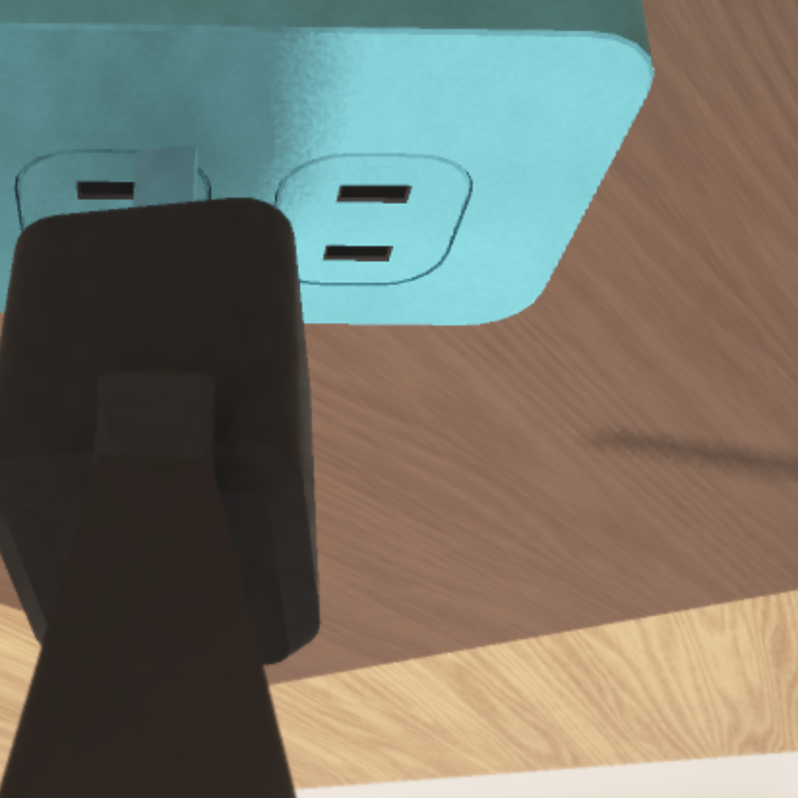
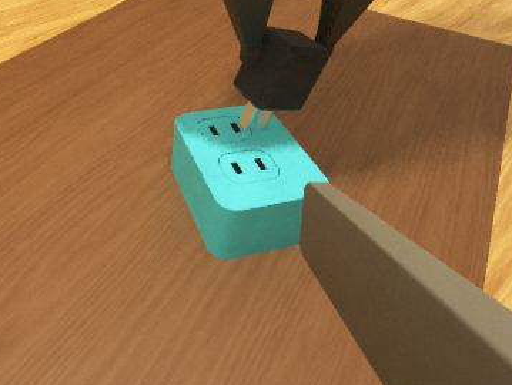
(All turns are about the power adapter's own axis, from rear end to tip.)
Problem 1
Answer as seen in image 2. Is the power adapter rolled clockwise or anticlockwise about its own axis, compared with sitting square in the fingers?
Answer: anticlockwise
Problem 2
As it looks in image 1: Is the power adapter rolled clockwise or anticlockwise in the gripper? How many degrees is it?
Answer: anticlockwise, 10°
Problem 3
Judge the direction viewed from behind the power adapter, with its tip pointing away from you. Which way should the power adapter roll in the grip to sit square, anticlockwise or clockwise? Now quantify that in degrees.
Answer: clockwise, 10°
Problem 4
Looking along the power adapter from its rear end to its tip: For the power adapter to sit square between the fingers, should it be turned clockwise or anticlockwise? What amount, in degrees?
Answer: clockwise, 10°
